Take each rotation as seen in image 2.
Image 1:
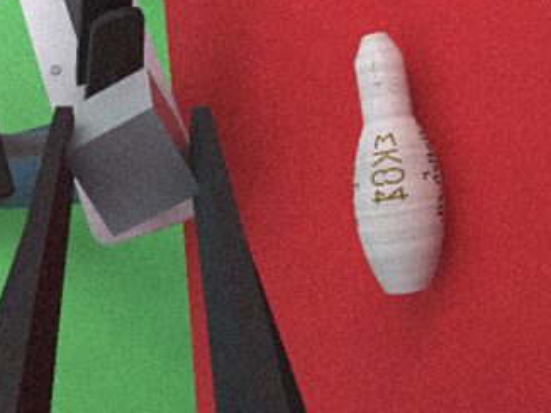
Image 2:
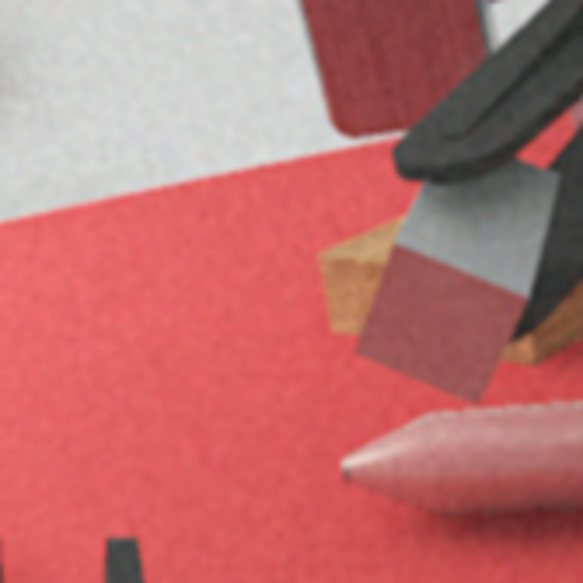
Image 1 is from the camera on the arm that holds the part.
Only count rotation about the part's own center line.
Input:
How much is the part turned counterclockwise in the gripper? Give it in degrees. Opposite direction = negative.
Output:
-30

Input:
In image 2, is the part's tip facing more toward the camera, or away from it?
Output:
Toward
